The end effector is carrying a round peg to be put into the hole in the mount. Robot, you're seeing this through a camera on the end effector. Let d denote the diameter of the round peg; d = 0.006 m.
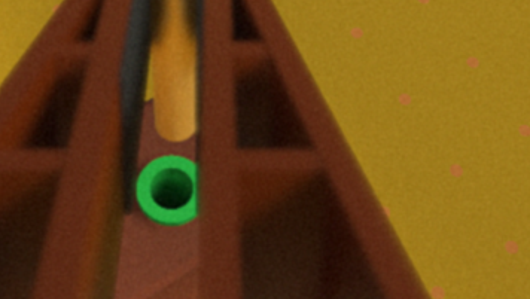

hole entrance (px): (171, 188)
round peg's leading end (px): (175, 122)
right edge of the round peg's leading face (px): (196, 122)
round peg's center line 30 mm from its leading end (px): (174, 8)
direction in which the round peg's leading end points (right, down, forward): [-0.02, 0.57, 0.82]
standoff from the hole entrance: 39 mm
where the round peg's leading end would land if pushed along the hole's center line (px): (172, 211)
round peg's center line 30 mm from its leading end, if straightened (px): (179, 20)

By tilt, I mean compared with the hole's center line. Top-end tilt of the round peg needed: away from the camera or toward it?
The top end needs tilting 3° toward the camera.

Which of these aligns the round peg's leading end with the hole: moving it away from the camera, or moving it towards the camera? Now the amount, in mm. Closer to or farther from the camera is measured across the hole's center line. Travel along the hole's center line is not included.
away, 4 mm

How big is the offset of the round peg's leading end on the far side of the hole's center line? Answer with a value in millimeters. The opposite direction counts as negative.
-4

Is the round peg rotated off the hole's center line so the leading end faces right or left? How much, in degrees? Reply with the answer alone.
right, 1°
